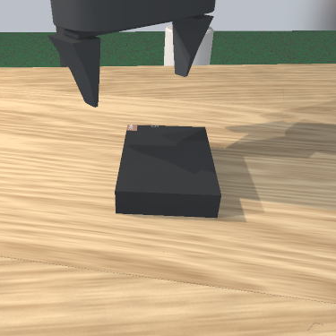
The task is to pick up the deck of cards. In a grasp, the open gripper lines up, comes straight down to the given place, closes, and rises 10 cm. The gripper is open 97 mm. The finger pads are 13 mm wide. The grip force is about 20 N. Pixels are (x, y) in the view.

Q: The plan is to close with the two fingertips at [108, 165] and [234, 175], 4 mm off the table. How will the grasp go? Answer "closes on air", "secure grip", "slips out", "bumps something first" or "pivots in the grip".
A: secure grip
